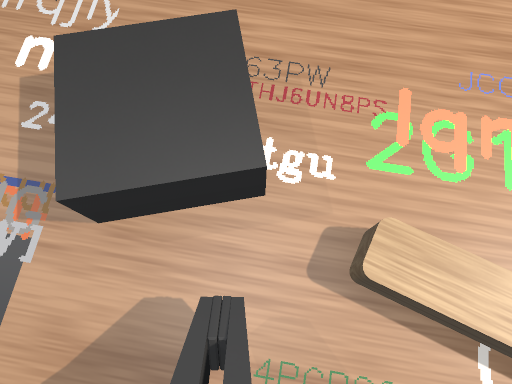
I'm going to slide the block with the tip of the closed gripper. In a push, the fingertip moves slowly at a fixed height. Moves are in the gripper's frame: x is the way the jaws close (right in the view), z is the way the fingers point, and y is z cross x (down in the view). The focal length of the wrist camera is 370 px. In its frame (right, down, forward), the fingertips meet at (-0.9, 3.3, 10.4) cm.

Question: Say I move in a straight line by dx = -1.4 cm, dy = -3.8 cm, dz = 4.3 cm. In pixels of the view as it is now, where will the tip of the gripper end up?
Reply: (188, 126)

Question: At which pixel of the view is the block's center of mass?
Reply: (165, 119)

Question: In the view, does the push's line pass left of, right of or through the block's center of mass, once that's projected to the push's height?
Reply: Right of it

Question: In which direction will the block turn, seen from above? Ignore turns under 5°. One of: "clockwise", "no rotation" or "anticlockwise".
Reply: anticlockwise

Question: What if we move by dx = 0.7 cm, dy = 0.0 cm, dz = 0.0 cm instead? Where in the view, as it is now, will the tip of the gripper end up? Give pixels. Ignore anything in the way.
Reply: (246, 311)
